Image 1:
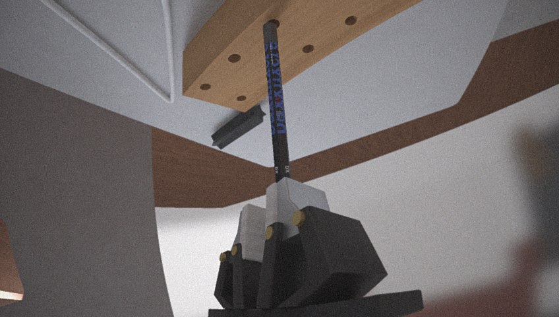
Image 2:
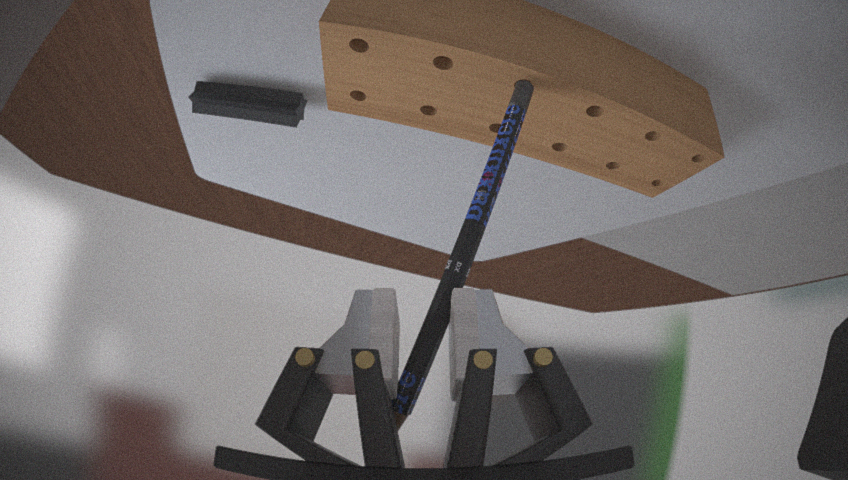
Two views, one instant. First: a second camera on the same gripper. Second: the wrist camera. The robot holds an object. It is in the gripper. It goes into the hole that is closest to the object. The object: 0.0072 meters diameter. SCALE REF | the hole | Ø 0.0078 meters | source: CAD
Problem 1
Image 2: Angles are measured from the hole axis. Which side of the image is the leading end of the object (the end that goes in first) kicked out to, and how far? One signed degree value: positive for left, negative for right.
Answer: -12°

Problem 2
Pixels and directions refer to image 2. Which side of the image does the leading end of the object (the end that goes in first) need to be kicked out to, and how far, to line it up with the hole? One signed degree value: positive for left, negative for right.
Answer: 12°

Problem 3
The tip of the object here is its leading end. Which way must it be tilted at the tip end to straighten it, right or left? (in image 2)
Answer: left

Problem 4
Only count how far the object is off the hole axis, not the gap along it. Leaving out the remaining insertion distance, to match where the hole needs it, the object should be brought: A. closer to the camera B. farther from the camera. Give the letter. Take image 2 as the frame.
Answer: B
